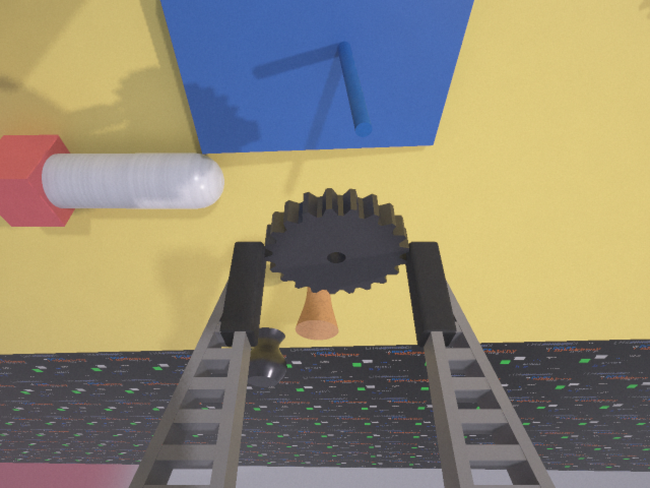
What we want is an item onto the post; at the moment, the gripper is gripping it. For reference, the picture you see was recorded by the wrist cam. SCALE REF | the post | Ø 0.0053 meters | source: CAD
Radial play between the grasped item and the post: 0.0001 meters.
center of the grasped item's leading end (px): [335, 237]
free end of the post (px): [363, 129]
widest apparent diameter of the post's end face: 17 px
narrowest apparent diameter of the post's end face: 14 px
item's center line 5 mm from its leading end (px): [336, 251]
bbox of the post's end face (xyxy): [355, 122, 372, 137]
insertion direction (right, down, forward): [-0.08, -0.78, 0.62]
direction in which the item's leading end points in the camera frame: [0.00, -0.79, 0.61]

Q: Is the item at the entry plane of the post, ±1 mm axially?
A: no
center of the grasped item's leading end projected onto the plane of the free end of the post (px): [328, 178]
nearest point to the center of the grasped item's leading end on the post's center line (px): [378, 189]

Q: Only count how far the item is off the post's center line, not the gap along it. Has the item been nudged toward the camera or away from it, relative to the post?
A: Away from it

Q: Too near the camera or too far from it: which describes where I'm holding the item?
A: Too far from it.

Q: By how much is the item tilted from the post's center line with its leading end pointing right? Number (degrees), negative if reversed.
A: +5

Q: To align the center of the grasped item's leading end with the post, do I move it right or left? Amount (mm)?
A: right, 14.1 mm

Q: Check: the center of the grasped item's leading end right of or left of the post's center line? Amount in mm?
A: left, 14.1 mm
